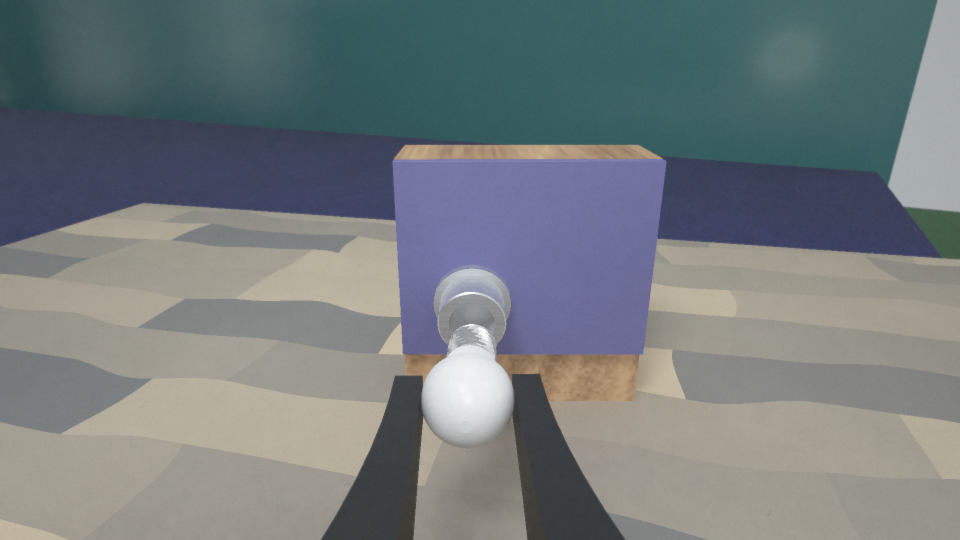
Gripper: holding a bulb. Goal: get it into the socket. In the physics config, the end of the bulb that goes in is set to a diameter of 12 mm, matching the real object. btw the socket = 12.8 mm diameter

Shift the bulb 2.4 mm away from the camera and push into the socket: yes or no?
Yes. It's already straight, so go ahead.
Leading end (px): [472, 344]
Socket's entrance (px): [471, 324]
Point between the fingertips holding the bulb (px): [467, 390]
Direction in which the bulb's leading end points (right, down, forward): [0.04, -0.33, 0.94]
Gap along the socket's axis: 15.9 mm
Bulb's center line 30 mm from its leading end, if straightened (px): [471, 417]
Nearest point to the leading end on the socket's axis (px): [471, 352]
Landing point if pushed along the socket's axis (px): [473, 316]
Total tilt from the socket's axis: 2 deg
